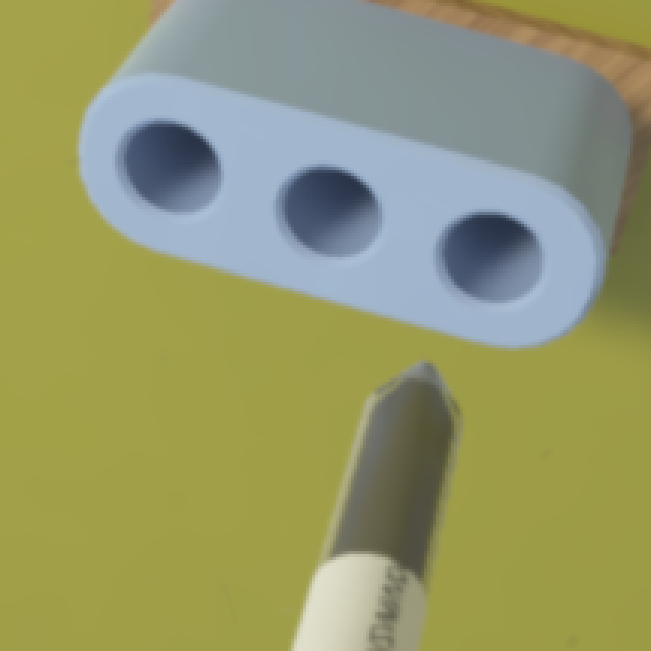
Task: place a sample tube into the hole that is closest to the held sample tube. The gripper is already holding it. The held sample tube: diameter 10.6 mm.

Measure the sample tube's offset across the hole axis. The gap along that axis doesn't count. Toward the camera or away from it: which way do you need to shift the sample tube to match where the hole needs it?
Away

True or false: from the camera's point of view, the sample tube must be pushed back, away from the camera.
True

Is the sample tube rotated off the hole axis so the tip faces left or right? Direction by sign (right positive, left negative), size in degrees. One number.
-3

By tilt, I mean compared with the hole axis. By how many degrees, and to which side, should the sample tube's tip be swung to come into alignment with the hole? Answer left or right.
3 degrees, right

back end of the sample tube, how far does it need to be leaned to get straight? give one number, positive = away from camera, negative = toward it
+2°

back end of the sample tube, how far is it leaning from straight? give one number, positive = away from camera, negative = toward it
-2°
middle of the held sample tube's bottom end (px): x=425, y=372
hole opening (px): x=491, y=262
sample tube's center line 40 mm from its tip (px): x=366, y=609
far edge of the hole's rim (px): x=477, y=303
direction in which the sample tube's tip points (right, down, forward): [0.15, -0.57, 0.81]

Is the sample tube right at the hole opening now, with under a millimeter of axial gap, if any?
no
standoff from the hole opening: 30.1 mm
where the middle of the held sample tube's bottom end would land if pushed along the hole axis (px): x=472, y=238
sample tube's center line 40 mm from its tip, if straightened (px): x=341, y=614
